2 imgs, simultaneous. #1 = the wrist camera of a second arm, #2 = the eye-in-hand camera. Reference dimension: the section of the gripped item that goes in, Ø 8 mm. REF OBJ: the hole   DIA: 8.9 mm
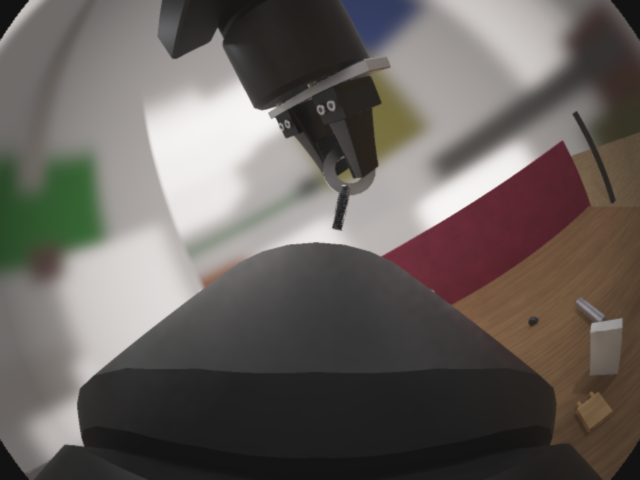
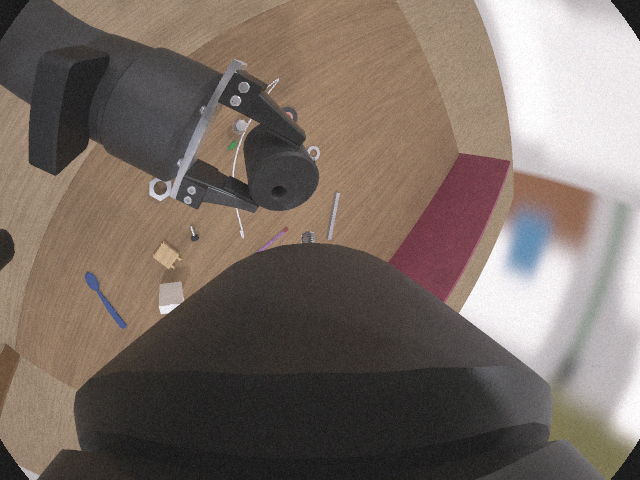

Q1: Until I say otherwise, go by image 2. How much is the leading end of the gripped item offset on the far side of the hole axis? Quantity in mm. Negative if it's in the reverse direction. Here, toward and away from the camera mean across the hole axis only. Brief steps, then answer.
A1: Image 2: tip at (308, 235), hole at (278, 192)
Image 1: tip at (336, 229), hole at (328, 271)
Let g be the gap along the axis, d the offset away from image 2's camera, and s the offset to the right in image 2
s ≈ 8.0 mm
In image 2 it looks 29.1 mm out along the axis: 0.62 g + 0.78 d - 0.04 s = 29.1
In image 1 it looks 25.0 mm out along the axis: 1.0 g = 25.0
Solving: g = 25.0 mm, d = 17.8 mm
Answer: 17.8
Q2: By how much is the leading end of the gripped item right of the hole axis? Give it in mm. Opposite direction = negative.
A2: 8.0
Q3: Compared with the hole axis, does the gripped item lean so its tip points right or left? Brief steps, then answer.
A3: Tip at (308, 235)
10 mm back along its center line: (308, 249)
If it were straight, that would be at (313, 247)
The difference has a component of 5.1 px left
At about 1.77 px/mm, that's 5.1 / 1.77 = 2.9 mm
Its rear end leans asin(2.9 / 10) = 17° that way, so its tip points right
Answer: right
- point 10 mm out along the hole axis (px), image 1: (328, 251)
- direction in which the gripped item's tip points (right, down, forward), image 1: [-0.21, 0.97, 0.07]
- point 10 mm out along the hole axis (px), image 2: (281, 202)
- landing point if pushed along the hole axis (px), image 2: (297, 208)
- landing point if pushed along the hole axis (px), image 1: (336, 271)
